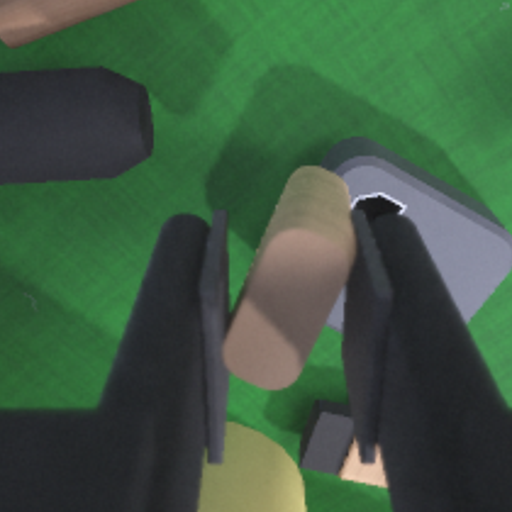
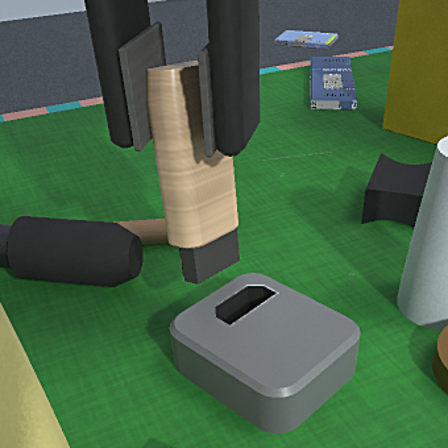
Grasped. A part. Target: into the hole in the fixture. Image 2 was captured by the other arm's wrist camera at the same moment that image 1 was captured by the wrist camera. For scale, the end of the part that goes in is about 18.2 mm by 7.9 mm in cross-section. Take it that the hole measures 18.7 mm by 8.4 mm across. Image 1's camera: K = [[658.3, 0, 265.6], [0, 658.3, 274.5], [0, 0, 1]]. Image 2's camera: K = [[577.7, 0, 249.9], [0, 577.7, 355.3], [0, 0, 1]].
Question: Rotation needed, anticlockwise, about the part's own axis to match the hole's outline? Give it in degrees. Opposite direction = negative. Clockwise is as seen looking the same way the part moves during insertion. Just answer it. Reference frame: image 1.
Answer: -7
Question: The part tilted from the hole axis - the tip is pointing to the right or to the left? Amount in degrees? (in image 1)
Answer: 3° right
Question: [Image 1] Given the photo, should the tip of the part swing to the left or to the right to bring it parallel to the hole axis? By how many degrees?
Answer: 3° left
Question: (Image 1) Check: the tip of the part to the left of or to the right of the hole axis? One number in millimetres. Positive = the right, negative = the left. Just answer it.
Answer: -9.2
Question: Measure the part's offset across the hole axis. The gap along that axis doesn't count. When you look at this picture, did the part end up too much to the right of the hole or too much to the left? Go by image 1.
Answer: left
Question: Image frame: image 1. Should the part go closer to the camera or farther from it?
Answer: Farther
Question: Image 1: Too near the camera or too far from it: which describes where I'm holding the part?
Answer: Too near the camera.
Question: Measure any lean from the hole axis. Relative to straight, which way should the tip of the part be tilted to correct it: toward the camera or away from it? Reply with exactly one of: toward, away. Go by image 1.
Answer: toward
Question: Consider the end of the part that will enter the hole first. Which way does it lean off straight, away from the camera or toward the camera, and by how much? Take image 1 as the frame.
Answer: Away from the camera, 11°
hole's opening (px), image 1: (357, 236)
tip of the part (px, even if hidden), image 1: (303, 215)
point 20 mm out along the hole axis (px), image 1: (372, 284)
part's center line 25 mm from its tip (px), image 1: (296, 251)
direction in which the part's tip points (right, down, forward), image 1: [0.10, -0.29, 0.95]
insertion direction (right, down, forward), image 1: [0.00, -0.46, 0.89]
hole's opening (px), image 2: (242, 302)
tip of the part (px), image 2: (208, 269)
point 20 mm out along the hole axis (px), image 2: (240, 238)
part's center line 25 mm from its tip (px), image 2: (197, 179)
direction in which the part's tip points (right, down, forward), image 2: [0.07, 0.85, 0.52]
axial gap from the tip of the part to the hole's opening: 4.9 mm
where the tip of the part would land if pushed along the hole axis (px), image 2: (210, 284)
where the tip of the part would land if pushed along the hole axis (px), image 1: (302, 206)
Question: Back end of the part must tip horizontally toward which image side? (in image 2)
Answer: Right
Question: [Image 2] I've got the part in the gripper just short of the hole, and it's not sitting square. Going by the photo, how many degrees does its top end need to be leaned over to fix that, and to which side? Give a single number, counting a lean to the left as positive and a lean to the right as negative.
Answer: -2°
